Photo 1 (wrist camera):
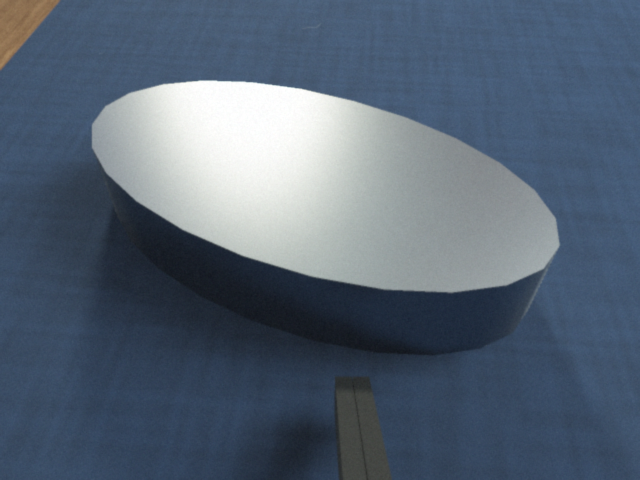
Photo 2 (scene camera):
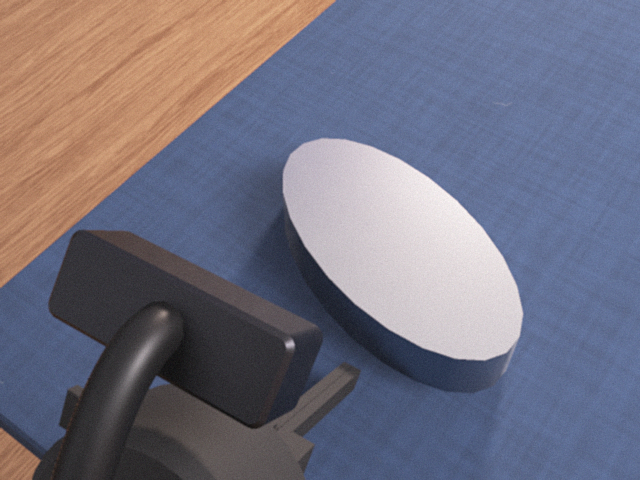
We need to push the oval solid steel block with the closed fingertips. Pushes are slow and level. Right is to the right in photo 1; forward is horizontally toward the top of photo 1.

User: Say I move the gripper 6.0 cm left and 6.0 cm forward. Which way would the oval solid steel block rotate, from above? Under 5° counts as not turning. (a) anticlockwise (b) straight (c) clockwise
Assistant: c

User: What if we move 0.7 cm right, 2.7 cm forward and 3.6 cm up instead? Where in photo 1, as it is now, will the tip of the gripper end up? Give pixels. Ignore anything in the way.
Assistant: (382, 234)

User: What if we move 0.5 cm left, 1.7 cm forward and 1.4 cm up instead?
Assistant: (334, 313)
